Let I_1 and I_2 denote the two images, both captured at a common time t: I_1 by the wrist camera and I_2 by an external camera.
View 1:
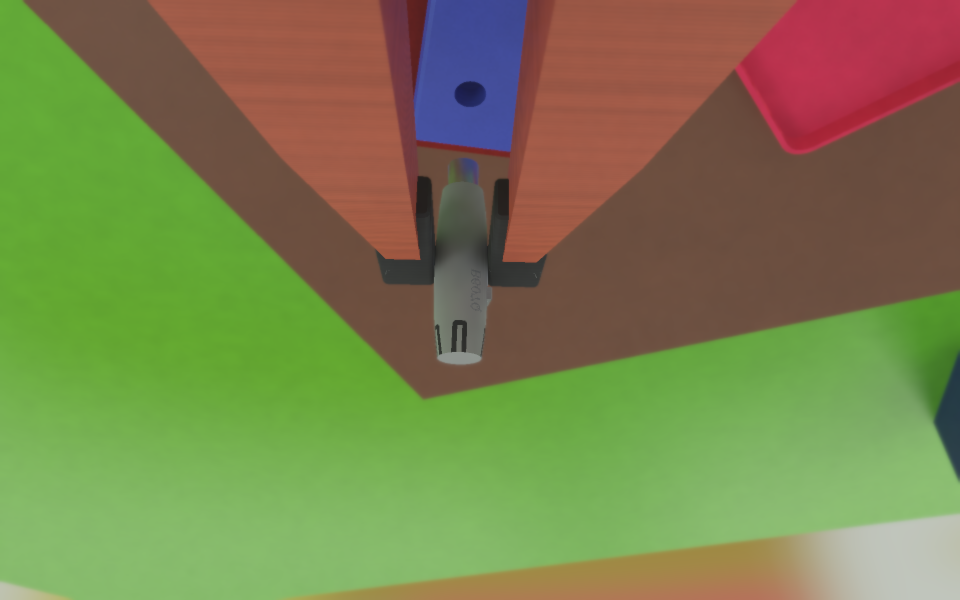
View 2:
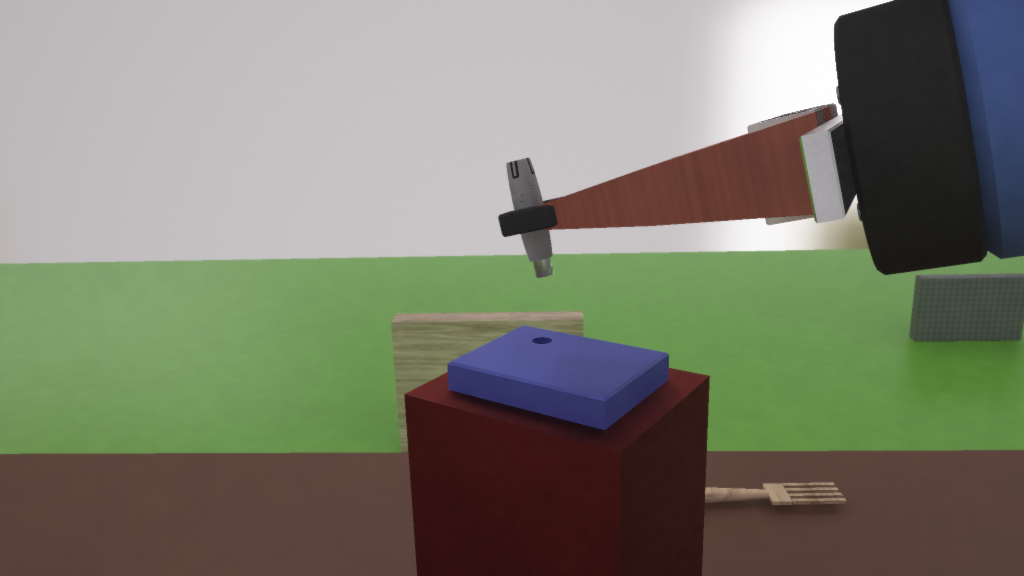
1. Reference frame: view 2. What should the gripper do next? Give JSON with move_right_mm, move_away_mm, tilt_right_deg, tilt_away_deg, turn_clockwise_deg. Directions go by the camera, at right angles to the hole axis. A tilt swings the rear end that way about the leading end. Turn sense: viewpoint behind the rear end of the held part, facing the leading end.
{"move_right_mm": -1.5, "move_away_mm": -1.3, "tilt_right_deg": 12, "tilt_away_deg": -7, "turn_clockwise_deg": 0}
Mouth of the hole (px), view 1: [470, 94]
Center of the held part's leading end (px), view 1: [463, 165]
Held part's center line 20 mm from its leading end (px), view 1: [461, 258]
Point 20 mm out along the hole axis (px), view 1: [472, 159]
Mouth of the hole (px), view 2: [542, 340]
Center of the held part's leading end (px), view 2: [545, 275]
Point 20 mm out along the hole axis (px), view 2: [540, 284]
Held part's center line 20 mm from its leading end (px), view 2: [531, 217]
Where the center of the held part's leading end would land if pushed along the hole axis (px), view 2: [546, 339]
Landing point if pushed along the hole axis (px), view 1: [461, 91]
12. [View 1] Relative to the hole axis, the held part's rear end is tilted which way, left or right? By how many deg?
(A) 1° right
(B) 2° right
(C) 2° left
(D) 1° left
C
